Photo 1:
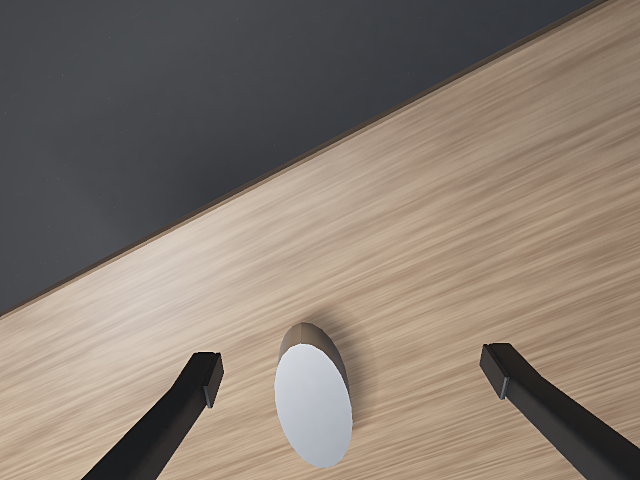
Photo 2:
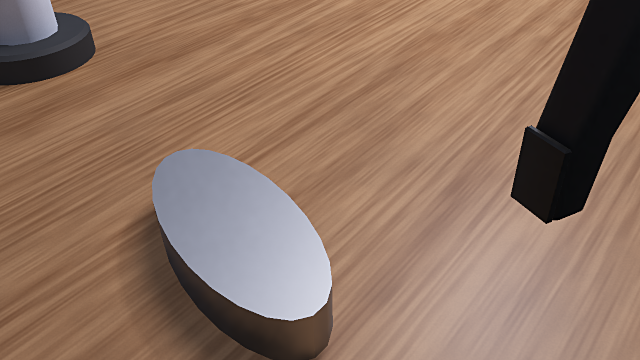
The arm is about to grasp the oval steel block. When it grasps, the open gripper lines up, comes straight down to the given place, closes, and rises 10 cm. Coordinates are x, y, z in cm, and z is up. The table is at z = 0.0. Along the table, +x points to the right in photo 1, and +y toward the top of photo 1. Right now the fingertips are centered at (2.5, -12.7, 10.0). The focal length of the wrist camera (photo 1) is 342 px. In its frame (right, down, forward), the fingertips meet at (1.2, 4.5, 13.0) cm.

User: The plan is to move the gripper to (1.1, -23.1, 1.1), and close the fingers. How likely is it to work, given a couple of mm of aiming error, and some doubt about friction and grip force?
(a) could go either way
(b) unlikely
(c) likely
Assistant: c

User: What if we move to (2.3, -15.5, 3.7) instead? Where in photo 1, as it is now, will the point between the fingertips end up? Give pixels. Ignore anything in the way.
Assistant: (335, 319)

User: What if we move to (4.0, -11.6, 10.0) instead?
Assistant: (391, 333)
